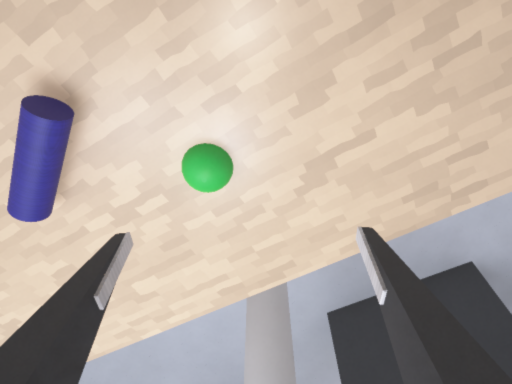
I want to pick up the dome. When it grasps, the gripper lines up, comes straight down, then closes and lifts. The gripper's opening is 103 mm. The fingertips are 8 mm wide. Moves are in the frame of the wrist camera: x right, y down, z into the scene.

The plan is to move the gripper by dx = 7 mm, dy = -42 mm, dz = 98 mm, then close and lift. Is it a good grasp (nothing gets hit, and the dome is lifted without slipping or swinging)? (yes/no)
no
